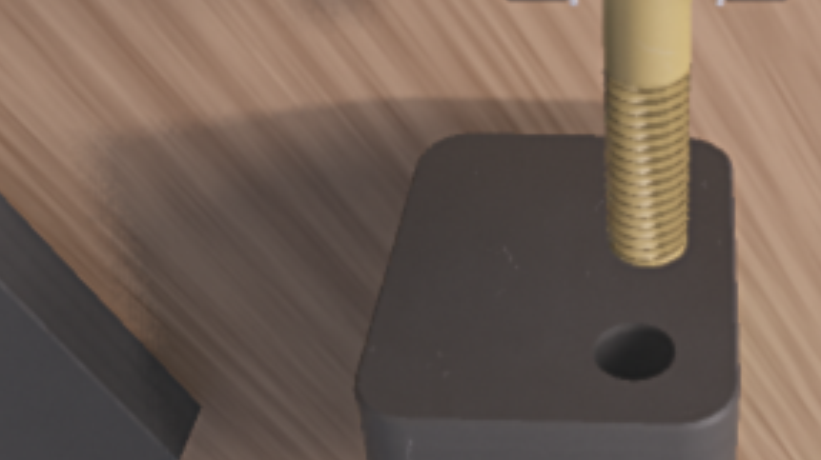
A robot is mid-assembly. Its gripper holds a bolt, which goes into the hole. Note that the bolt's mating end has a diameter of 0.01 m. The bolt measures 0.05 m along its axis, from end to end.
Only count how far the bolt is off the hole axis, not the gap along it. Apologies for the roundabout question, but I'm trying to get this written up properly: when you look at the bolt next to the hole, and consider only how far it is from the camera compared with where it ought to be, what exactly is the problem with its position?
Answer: It's too close to the camera
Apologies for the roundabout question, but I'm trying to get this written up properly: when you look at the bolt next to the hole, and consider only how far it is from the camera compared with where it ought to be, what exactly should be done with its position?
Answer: Move it farther from the camera
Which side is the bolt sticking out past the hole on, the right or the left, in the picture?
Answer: right
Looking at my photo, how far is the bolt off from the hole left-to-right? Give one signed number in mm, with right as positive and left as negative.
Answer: +1.7 mm
